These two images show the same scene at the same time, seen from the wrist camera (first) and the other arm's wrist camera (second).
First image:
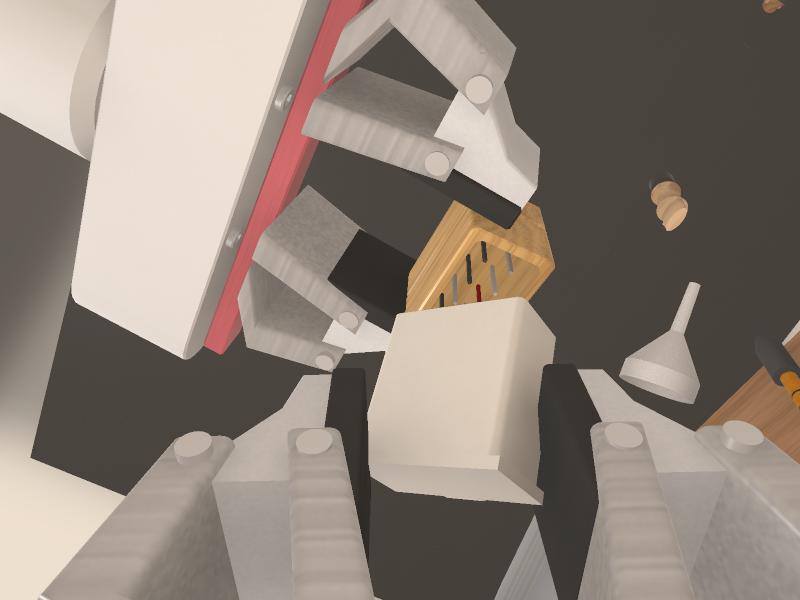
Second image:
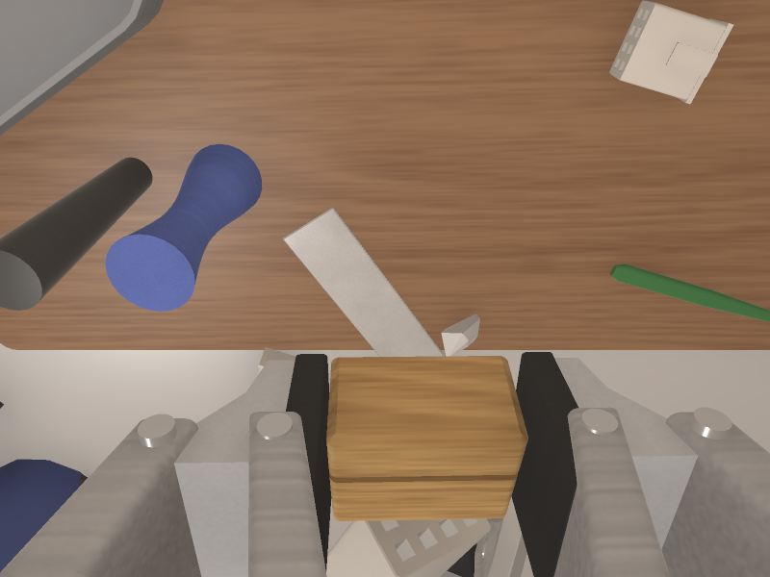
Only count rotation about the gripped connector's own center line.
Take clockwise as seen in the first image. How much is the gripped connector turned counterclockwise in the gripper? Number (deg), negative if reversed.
35

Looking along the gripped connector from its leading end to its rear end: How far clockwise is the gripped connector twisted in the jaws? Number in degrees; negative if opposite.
35
